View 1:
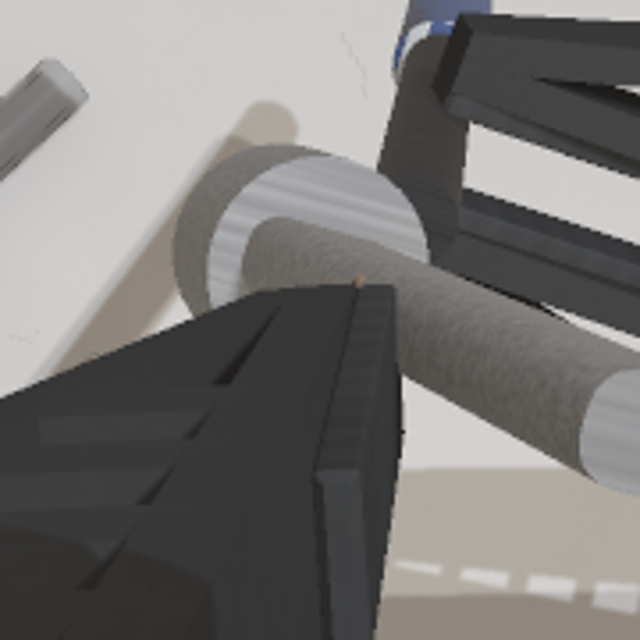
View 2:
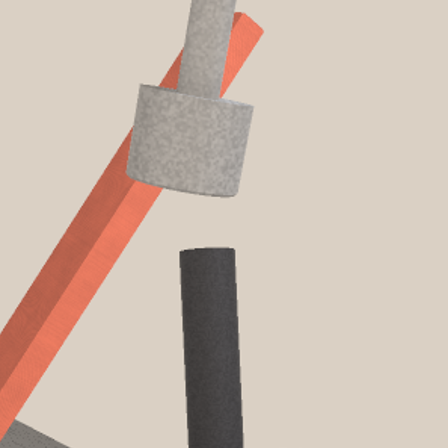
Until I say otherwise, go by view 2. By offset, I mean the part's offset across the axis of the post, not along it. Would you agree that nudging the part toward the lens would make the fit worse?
No

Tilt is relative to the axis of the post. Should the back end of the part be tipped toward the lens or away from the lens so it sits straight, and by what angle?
Away from the lens, 16°

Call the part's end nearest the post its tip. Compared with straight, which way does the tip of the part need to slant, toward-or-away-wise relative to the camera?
Toward the camera

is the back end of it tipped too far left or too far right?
right

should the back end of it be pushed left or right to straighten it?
left

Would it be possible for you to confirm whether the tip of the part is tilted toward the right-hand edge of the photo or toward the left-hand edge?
It is tilted toward the left-hand edge.

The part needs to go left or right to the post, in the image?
Right

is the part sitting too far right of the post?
no

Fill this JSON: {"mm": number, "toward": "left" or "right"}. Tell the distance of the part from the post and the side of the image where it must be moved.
{"mm": 2.3, "toward": "right"}
